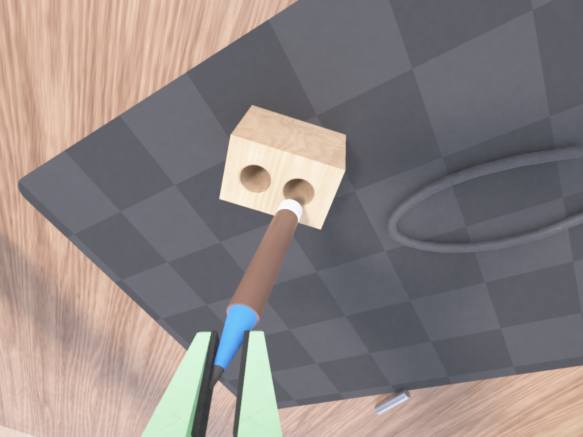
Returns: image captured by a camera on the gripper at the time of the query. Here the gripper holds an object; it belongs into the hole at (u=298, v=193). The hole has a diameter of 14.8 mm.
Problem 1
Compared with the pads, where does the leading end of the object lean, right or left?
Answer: Right

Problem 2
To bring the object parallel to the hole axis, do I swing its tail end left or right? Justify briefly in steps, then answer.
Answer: Leading end at (291, 208)
50 mm back along its center line: (258, 281)
If it were straight, that would be at (272, 286)
The difference has a component of 14.7 px left
At about 2.82 px/mm, that's 14.7 / 2.82 = 5.2 mm
Its tail end leans asin(5.2 / 50) = 6° that way, so its leading end points right
Answer: Right

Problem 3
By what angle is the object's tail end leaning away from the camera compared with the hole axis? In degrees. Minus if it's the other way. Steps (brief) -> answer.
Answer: Leading end at (291, 208)
50 mm back along its center line: (258, 281)
If it were straight, that would be at (272, 286)
The difference has a component of 1.1 px towards the camera
At about 1.95 px/mm, that's 1.1 / 1.95 = 0.6 mm
Its tail end leans asin(0.6 / 50) = 1° that way, so its leading end points away from the camera
Answer: -1

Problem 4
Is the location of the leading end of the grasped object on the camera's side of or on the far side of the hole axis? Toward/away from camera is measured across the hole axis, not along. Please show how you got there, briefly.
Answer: Leading end at (291, 208), hole at (298, 193)
Gap along the axis ≈ 3.1 mm
Pushed straight in, it lands at (292, 205)
Its miss has a component of 12.9 px away from the camera
Scale that way ≈ 1.79 px/mm
Offset = 12.9 / 1.79 = 7.2 mm
Answer: Far side
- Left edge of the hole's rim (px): (283, 189)
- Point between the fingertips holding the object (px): (232, 337)
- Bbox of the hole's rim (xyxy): [282, 179, 314, 206]
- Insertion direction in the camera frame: [0.13, -0.57, 0.81]
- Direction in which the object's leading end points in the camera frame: [0.23, -0.54, 0.81]
